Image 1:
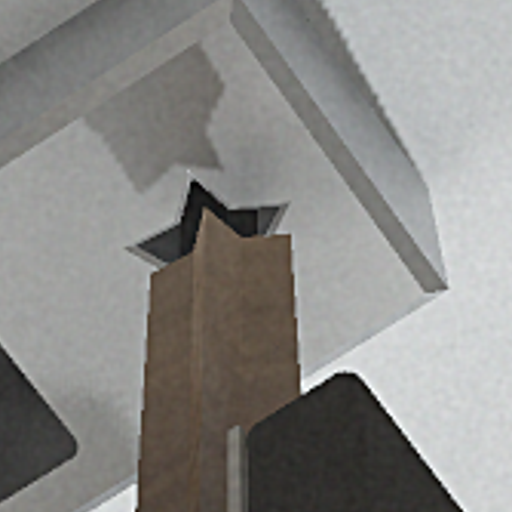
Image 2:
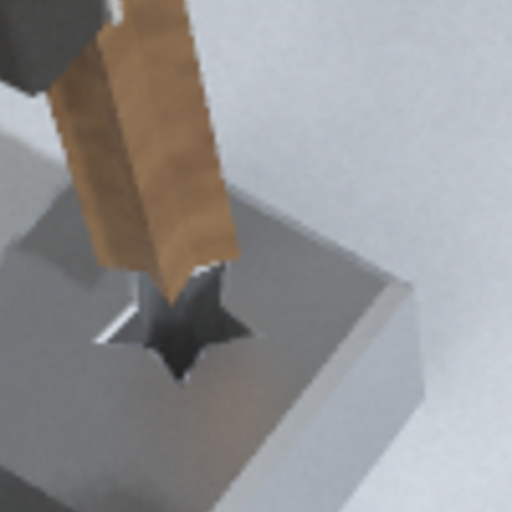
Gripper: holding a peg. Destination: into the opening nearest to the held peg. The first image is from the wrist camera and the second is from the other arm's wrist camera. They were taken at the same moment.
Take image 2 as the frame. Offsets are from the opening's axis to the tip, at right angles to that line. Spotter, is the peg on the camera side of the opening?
No
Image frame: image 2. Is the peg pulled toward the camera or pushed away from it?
pushed
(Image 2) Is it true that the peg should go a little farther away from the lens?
No
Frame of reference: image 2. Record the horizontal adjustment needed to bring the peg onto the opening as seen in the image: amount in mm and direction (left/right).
0.7 mm left
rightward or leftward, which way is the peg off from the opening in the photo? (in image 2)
rightward
